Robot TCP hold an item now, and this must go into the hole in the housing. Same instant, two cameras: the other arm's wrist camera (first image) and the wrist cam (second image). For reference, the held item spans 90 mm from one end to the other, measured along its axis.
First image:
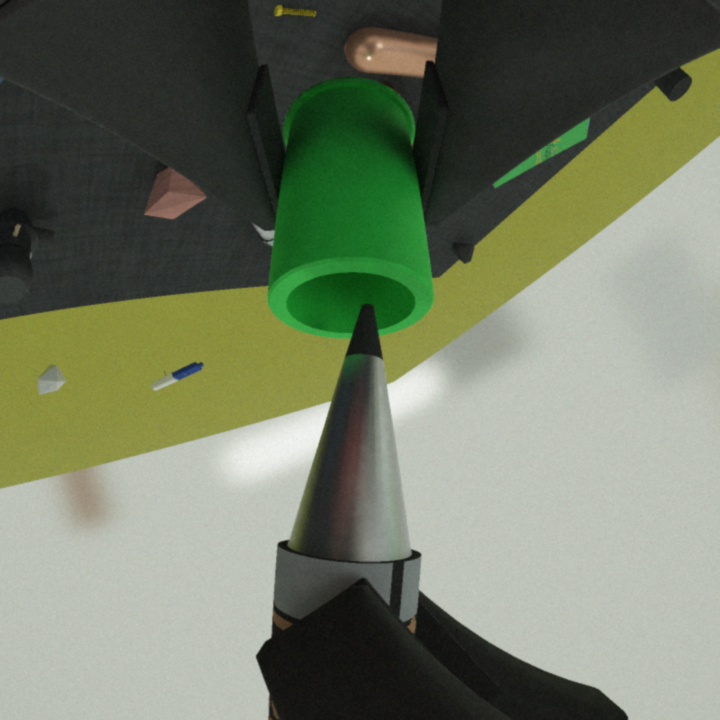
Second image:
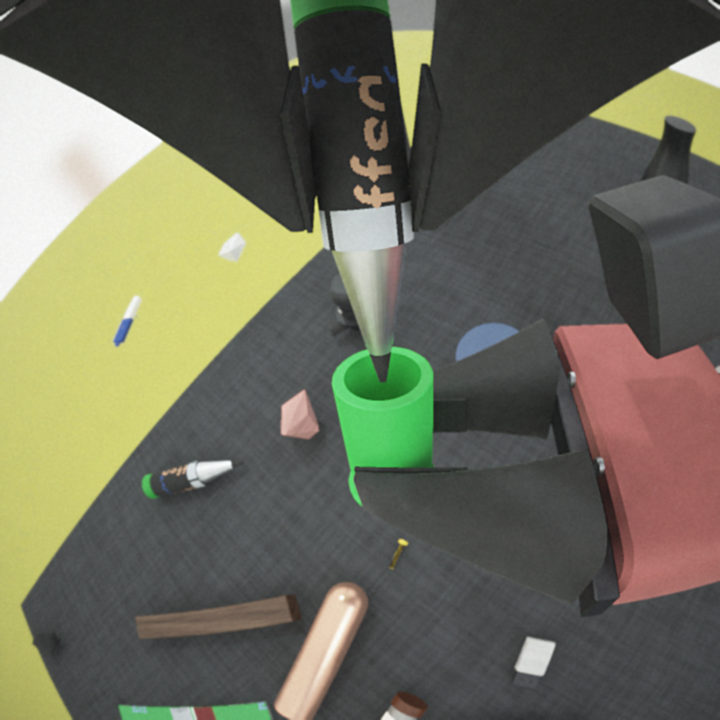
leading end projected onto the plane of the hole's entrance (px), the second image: (383, 381)
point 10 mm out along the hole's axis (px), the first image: (351, 369)
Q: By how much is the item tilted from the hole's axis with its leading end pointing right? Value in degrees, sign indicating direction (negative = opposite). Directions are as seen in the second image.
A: 0
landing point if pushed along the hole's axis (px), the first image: (367, 305)
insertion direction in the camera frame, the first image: [-0.02, -0.93, 0.35]
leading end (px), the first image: (367, 306)
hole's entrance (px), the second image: (382, 374)
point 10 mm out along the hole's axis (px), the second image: (378, 341)
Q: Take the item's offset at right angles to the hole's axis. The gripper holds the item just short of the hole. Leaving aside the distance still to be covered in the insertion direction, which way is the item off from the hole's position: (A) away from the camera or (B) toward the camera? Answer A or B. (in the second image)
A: B
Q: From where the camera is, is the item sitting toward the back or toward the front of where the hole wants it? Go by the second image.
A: front
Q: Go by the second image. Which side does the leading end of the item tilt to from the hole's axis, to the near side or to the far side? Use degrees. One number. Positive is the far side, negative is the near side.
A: -5
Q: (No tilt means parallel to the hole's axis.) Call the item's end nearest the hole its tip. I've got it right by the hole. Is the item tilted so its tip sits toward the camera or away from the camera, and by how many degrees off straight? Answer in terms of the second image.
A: Tip toward the camera, 5°
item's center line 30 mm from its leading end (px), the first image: (352, 512)
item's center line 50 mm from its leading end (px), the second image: (360, 169)
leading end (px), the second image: (382, 380)
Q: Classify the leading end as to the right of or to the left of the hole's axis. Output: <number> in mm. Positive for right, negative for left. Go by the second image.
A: 0.0
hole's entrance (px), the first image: (350, 307)
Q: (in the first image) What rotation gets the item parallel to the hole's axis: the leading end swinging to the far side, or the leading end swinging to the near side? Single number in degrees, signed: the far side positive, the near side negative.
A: 1
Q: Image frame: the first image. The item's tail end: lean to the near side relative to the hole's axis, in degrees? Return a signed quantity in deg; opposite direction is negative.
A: -1
